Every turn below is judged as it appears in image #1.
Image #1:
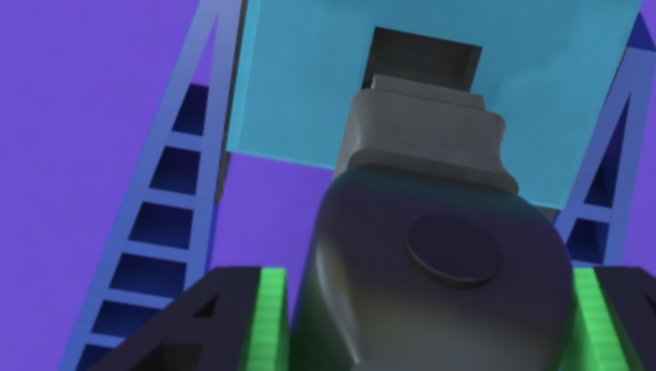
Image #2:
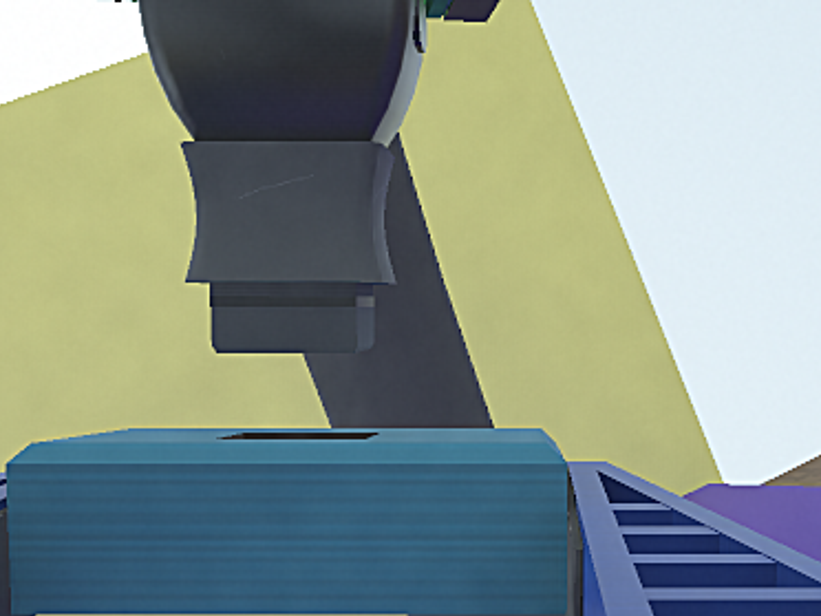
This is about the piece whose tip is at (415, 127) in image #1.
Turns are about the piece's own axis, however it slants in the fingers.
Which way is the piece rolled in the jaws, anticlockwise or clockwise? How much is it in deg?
12° clockwise

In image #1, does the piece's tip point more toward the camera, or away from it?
away

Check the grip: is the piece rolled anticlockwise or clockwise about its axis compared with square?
clockwise
